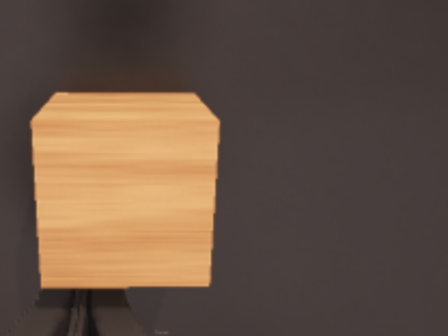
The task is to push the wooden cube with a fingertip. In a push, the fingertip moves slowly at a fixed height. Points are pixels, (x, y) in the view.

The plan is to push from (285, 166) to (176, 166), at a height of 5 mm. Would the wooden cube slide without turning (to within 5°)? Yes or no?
Yes
